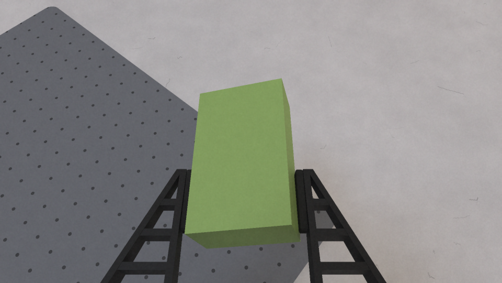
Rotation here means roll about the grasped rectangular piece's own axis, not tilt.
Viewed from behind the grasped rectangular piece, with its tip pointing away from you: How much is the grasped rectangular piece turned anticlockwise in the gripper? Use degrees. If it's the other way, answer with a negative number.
15
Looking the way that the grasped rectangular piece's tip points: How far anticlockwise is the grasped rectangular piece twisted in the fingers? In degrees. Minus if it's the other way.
15
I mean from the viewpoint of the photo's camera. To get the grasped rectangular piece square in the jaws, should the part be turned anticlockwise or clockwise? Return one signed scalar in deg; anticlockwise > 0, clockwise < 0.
-15
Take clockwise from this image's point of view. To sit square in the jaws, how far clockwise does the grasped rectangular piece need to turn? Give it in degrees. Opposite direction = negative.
15
